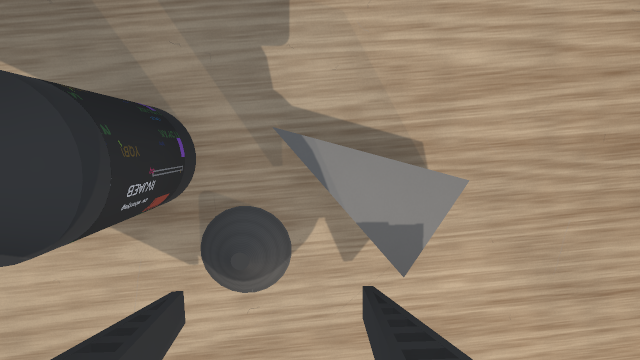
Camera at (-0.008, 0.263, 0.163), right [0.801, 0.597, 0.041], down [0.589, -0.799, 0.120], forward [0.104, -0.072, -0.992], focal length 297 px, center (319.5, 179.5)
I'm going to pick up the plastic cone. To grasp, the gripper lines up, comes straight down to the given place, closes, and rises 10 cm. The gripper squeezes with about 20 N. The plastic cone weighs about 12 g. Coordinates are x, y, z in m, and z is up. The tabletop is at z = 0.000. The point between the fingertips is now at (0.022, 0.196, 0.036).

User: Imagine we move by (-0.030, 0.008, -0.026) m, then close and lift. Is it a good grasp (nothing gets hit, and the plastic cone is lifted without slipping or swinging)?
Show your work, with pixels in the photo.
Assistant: Open fingertips: (165, 236) and (318, 233)
Their height above the table: 0.010 m
Way in: clear.
The fingers overlap it by 0.006 m from their tips.
They meet a corner or a slope.
That's too steep for friction to hold.
Answer: No

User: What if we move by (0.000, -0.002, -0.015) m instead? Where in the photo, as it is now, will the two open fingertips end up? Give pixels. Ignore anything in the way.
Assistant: (194, 293) and (355, 289)

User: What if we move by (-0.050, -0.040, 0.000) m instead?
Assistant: (35, 315) and (220, 310)
